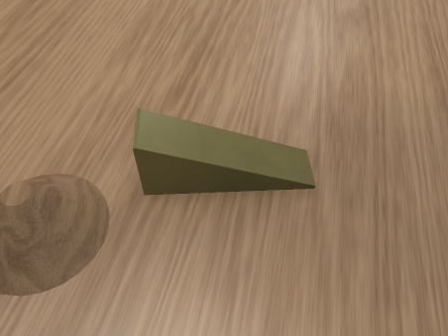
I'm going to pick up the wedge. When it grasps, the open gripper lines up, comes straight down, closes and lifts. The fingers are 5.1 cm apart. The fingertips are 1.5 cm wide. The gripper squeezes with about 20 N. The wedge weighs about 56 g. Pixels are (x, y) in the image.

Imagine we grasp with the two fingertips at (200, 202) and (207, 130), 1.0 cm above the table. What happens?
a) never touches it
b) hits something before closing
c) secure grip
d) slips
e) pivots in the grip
c
